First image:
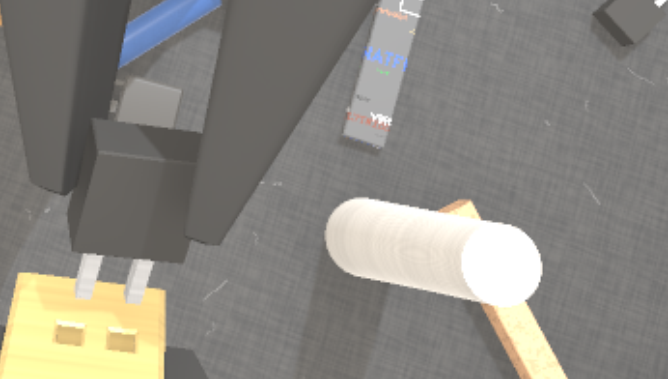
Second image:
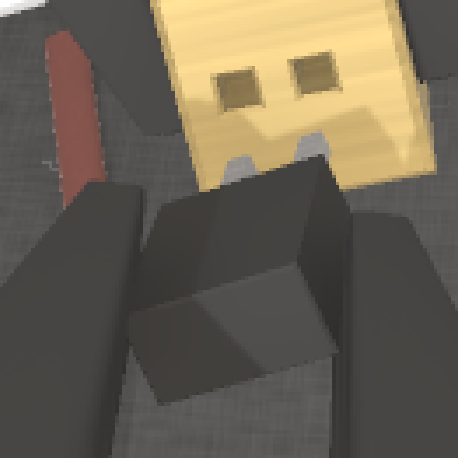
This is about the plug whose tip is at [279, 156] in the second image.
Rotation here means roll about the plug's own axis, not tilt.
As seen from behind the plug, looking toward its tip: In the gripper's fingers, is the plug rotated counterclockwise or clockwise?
Counterclockwise
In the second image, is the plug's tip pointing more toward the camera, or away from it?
Away
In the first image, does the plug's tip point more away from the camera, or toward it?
Away
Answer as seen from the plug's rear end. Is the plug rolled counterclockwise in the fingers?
Yes
